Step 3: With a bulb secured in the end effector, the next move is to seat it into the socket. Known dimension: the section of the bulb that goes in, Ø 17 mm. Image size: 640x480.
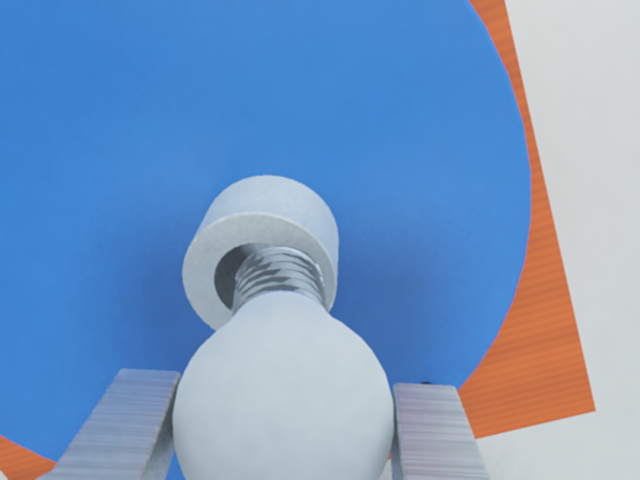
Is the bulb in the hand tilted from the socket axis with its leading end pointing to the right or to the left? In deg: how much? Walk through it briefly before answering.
Leading end at (279, 282)
30 mm back along its center line: (283, 388)
If it were straight, that would be at (257, 388)
The difference has a component of 25.3 px to the right
At about 6.89 px/mm, that's 25.3 / 6.89 = 3.7 mm
Its rear end leans asin(3.7 / 30) = 7° that way, so its leading end points to the left
Final answer: Left, 7°
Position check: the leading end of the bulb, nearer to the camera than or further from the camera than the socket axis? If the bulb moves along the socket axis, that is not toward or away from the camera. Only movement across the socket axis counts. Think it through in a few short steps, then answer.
Leading end at (279, 282), socket at (259, 283)
Gap along the axis ≈ 1.1 mm
Pushed straight in, it lands at (279, 279)
Its miss has a component of 8.1 px nearer to the camera
Scale that way ≈ 4.45 px/mm
Offset = 8.1 / 4.45 = 1.8 mm
Final answer: Nearer
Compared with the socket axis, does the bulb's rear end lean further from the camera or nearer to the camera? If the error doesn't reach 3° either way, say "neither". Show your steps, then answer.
Leading end at (279, 282)
30 mm back along its center line: (283, 388)
If it were straight, that would be at (257, 388)
The difference has a component of 5.0 px nearer to the camera
At about 5.36 px/mm, that's 5.0 / 5.36 = 0.9 mm
Its rear end leans asin(0.9 / 30) = 2° that way, so its leading end points further from the camera
Final answer: neither
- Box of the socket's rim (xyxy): [213, 242, 304, 321]
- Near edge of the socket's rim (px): (268, 244)
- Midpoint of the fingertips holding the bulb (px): (286, 401)
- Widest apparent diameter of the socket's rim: 91 px
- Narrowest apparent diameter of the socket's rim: 77 px
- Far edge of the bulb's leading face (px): (271, 316)
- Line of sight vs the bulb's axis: 31°
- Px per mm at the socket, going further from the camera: 4.4
